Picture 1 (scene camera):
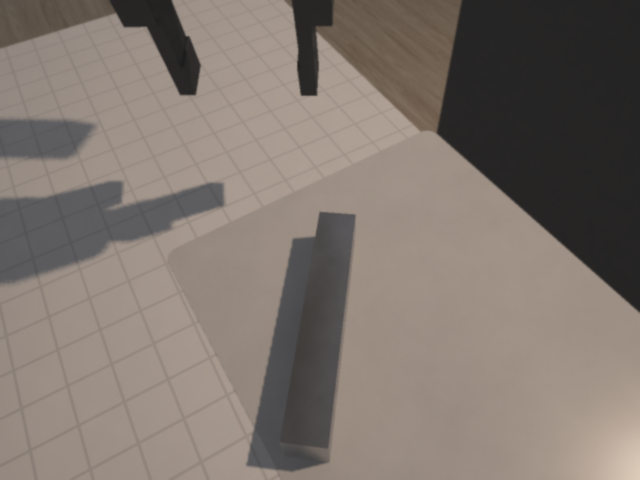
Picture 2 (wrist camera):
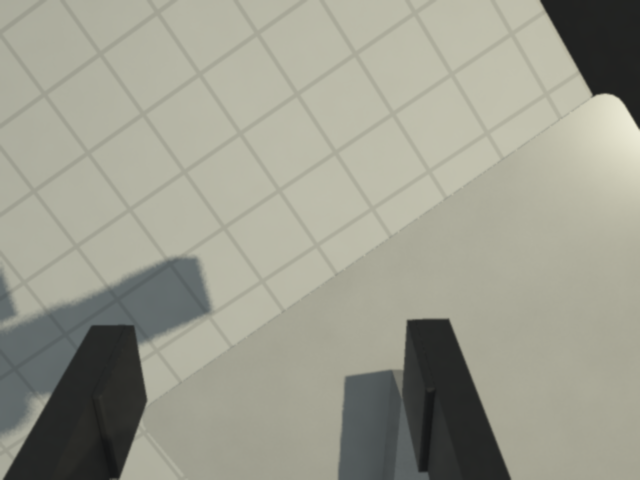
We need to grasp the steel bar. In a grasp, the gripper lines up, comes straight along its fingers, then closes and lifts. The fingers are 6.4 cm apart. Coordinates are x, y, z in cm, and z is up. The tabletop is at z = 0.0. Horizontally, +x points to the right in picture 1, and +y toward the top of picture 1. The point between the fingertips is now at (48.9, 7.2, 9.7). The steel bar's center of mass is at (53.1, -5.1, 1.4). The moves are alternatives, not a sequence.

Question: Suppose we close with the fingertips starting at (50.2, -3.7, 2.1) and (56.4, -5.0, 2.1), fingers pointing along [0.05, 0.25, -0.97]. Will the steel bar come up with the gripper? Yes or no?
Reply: Yes

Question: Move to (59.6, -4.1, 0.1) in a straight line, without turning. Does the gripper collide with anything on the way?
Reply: Yes.

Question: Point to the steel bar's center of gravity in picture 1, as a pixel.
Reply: (324, 322)

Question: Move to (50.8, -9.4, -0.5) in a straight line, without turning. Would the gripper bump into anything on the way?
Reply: Yes

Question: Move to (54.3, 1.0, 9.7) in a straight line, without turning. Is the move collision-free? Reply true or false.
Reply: true

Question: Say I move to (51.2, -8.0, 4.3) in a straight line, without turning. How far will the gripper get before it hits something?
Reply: All the way

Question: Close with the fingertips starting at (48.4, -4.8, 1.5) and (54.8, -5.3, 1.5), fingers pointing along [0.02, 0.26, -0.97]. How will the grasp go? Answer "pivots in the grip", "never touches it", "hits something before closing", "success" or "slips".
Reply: success

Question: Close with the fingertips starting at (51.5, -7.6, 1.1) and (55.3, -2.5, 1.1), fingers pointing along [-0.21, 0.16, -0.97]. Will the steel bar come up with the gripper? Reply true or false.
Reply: false

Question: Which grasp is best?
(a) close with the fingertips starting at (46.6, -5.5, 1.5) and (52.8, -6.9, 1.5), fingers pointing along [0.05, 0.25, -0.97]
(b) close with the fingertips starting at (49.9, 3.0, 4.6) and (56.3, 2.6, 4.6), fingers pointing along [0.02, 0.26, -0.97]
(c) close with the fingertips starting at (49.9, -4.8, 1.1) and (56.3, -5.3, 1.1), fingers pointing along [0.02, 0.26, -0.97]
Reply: (c)

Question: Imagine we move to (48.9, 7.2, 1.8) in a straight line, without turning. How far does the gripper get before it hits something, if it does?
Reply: All the way

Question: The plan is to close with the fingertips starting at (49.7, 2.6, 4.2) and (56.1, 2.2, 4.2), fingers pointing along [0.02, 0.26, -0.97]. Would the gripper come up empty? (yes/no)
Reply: yes
